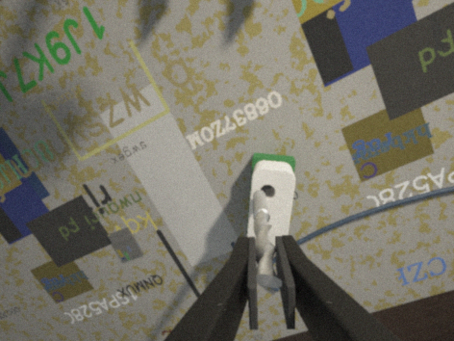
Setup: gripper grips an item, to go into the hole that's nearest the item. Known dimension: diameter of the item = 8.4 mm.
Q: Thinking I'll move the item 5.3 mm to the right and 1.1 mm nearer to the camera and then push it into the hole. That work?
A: No. Swing the item's rear end 3.5 degrees to the left and 5.3 degrees further from the camera, pivoting on its leading end. Then make that move, and guide it straight in.

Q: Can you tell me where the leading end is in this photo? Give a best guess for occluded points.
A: (259, 195)

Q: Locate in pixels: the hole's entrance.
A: (267, 192)

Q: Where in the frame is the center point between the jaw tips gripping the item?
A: (265, 252)

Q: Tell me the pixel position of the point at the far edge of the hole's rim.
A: (266, 199)

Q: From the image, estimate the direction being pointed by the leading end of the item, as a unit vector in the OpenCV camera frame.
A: [0.04, -0.20, 0.98]

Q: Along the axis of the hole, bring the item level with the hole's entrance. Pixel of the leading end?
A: (259, 193)
